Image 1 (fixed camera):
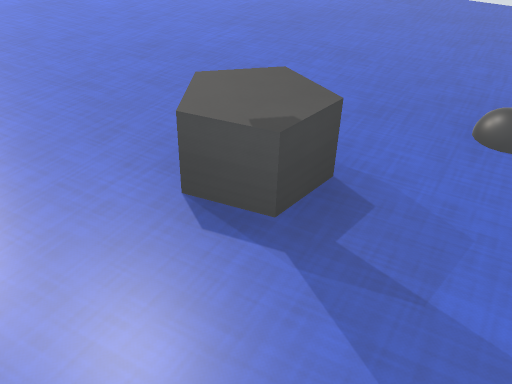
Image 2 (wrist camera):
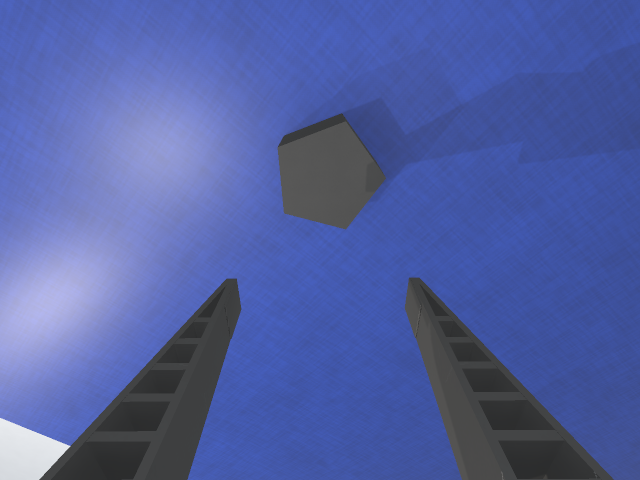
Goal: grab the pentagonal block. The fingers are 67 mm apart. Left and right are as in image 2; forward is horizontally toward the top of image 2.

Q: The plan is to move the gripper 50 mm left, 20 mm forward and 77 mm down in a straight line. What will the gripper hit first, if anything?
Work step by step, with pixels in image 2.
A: Path of the gripper's tip: [322, 293] to [235, 185]
Height above the table: 131 mm to 54 mm
Nothing is in the way.
Answer: Nothing
